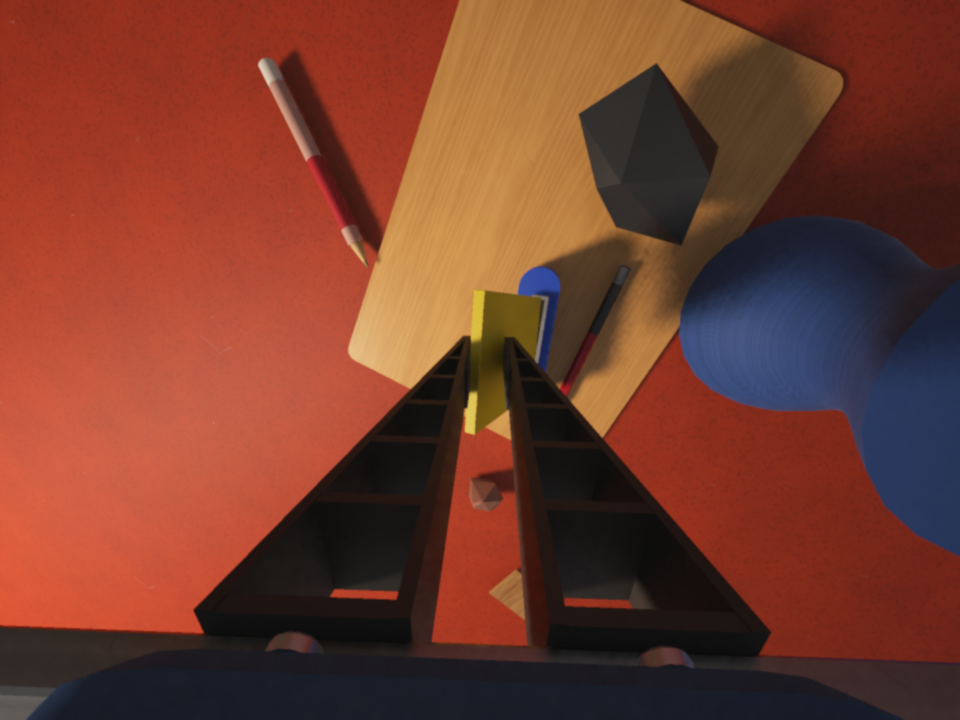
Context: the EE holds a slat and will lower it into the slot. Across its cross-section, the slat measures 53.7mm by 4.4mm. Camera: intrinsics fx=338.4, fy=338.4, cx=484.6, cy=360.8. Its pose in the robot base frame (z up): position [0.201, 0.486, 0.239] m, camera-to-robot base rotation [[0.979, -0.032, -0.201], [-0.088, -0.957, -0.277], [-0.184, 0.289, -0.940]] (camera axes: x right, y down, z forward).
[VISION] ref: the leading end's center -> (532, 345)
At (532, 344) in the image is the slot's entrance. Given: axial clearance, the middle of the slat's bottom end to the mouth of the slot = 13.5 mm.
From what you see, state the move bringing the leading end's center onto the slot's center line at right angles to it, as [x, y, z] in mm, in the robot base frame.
[-0.6, -2.8, 0.0]
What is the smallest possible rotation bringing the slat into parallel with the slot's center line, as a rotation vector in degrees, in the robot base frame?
[9, 14, 0]
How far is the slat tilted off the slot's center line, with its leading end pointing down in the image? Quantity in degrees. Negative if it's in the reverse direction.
7.8
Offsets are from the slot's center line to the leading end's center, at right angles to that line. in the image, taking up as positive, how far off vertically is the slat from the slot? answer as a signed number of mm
+2.8 mm
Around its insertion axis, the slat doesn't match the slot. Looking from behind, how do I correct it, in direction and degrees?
Clockwise by 4.5°
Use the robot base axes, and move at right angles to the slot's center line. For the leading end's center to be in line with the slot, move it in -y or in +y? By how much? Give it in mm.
-y, 2.8 mm
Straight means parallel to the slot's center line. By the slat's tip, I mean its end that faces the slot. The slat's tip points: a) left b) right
b
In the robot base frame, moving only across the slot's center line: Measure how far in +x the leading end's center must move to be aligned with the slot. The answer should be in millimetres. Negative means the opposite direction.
-0.6
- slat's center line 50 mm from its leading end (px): (498, 356)
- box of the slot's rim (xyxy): [522, 298, 544, 387]
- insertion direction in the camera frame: [0.18, -0.29, 0.94]
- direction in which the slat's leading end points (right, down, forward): [0.42, -0.13, 0.90]
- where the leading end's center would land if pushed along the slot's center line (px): (533, 340)
